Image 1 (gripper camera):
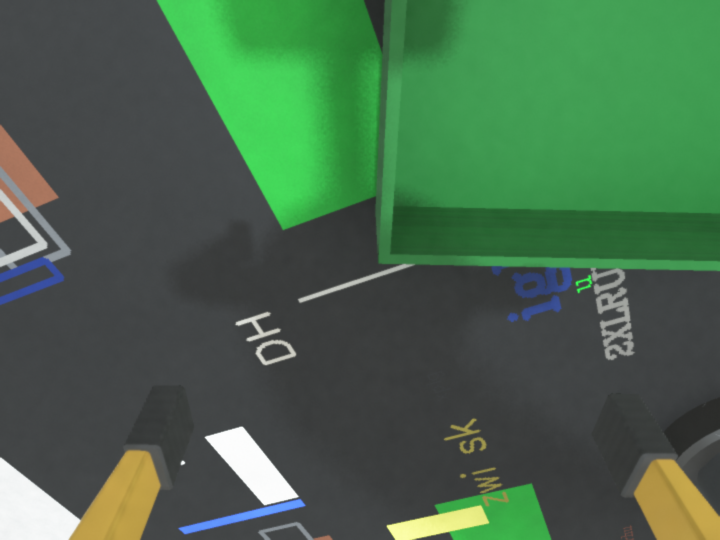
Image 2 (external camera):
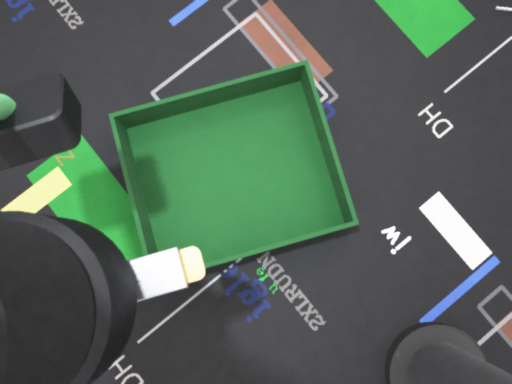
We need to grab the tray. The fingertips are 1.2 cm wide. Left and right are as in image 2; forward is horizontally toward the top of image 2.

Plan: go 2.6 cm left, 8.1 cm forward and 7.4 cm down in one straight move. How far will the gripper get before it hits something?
All the way
